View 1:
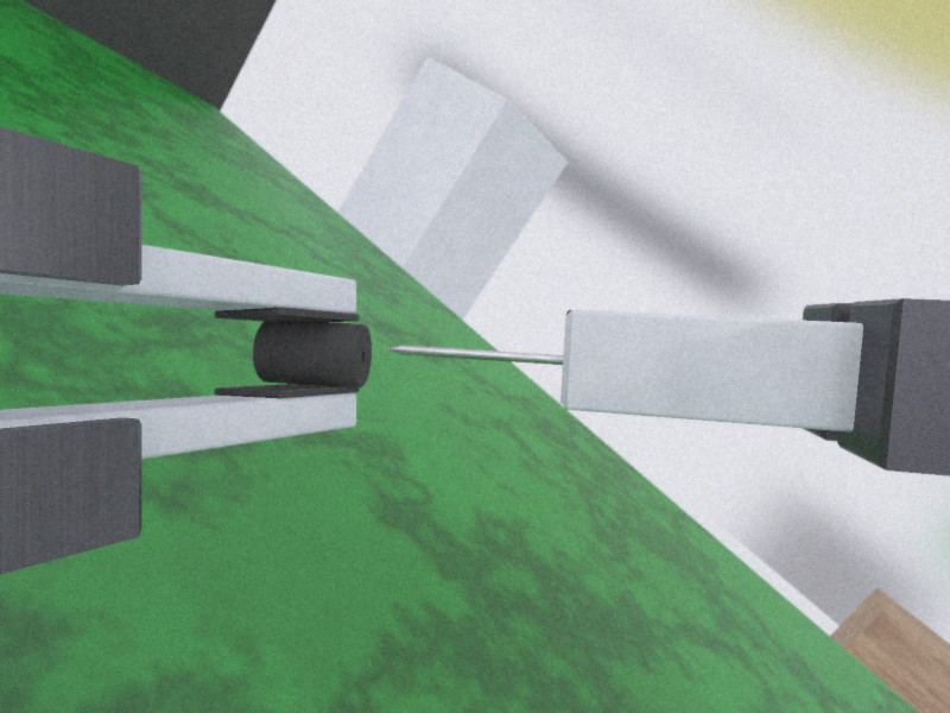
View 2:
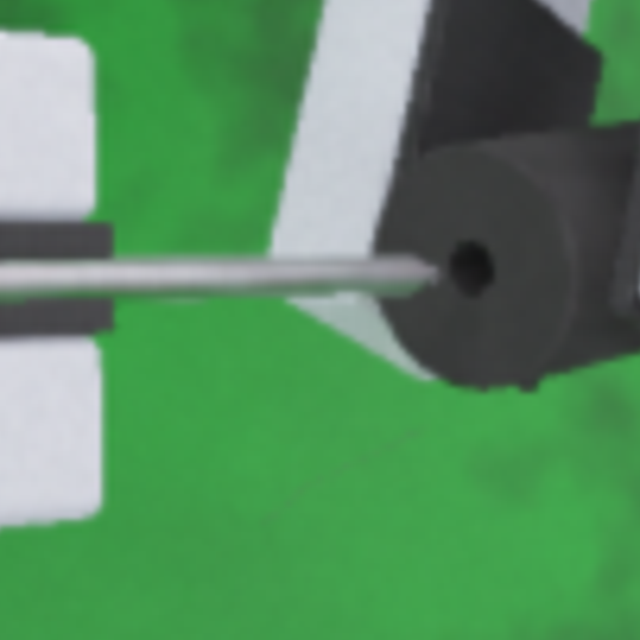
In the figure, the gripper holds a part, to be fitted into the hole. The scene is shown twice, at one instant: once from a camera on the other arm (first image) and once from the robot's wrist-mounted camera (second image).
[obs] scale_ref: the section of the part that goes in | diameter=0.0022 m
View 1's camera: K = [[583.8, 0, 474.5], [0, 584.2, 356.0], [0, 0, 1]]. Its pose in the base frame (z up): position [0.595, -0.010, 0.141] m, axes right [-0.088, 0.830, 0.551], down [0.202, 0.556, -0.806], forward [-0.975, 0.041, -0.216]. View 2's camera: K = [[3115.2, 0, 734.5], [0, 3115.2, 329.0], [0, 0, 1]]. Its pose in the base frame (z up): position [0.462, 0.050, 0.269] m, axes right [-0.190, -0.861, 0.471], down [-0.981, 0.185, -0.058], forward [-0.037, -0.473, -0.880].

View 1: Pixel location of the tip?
(388, 349)

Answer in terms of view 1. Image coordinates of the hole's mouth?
(363, 356)

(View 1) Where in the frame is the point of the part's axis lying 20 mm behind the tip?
(471, 354)

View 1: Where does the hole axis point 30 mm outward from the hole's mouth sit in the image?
(489, 363)

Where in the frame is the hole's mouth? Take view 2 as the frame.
(469, 268)

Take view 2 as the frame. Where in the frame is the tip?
(440, 274)

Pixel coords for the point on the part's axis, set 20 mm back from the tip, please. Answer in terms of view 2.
(222, 277)

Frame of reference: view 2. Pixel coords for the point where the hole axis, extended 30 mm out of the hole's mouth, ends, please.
(144, 332)

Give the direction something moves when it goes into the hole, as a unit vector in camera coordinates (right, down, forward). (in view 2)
[0.49, -0.13, 0.86]

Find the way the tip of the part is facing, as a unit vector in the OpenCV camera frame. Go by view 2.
[0.50, -0.02, 0.87]

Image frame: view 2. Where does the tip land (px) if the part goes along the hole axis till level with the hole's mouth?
(496, 263)

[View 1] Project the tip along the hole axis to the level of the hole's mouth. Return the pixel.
(363, 347)

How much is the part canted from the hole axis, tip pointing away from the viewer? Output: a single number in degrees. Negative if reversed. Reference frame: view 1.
6

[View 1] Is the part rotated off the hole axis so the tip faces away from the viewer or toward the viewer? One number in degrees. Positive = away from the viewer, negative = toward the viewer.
6

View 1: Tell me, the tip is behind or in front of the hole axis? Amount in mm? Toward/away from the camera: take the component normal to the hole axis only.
0.4 mm in front

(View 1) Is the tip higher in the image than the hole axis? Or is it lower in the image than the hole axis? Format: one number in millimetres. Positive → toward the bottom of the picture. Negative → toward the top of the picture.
-2.0

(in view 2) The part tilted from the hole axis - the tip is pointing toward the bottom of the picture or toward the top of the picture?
down

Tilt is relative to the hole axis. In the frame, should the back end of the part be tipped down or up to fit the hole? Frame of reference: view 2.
down
